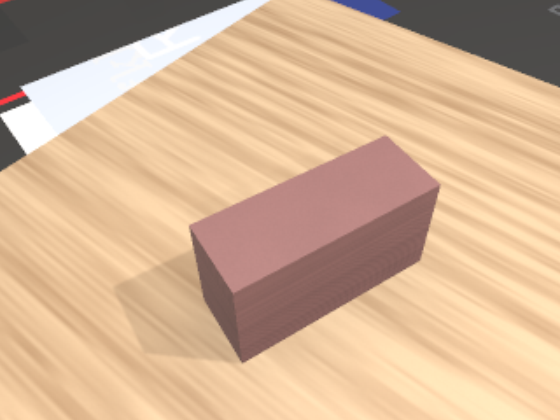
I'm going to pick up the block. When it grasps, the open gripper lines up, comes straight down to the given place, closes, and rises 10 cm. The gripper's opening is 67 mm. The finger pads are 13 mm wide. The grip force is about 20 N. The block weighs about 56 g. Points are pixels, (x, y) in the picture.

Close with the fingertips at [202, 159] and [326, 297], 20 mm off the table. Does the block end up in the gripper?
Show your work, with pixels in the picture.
Way in: clear.
The fingers overlap it by 17 mm from their tips.
Width at the pads: 26 mm
Once gripped, the pads press on it head-on.
Weight: about 56 g
Center of mass: [316, 244], 10 mm horizontally from the middle of where it's gripped
The pads can hold that.
Answer: Yes
